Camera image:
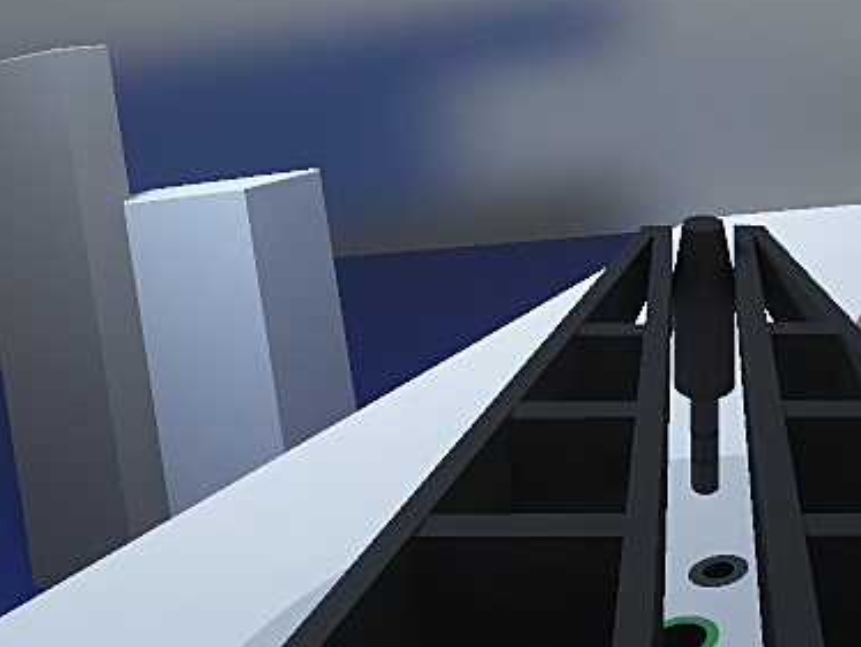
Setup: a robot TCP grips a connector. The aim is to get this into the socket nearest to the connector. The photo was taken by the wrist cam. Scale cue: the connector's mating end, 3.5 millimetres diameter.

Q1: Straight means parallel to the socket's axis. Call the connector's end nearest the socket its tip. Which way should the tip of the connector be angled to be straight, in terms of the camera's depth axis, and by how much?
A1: Toward the camera, 14°
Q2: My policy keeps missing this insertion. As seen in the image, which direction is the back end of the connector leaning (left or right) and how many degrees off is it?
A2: Right, 8 degrees
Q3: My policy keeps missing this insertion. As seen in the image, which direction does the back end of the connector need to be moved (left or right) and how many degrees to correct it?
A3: Left, 8 degrees
